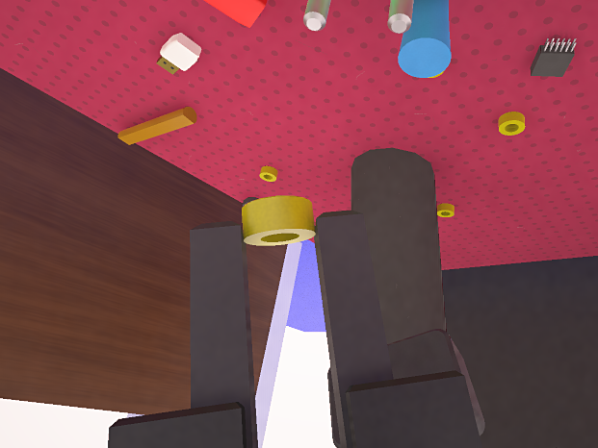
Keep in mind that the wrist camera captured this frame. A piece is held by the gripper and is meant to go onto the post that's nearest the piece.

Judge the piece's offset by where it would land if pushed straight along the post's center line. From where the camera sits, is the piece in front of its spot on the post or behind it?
behind

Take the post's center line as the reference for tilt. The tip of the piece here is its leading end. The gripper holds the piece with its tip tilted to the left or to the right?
The tip is tilted to the left.

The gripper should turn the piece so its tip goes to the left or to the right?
So the tip goes to the right.

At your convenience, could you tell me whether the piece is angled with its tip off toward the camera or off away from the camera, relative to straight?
Toward

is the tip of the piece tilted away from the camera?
no

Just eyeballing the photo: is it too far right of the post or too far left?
It's too far right.

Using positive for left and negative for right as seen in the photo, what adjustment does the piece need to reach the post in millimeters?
+2 mm

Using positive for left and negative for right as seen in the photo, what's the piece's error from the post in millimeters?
-2 mm
